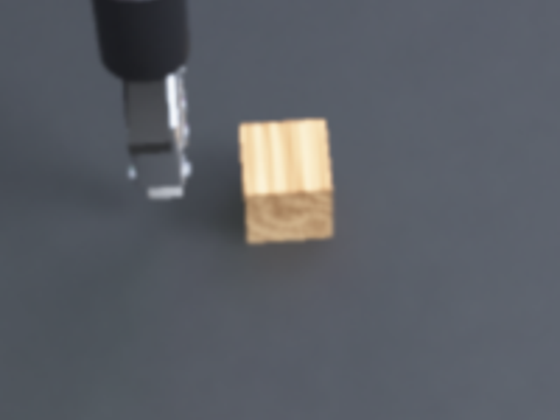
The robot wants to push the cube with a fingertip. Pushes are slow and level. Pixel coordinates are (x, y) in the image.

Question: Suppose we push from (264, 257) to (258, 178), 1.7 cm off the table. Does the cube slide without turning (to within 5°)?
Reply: No.
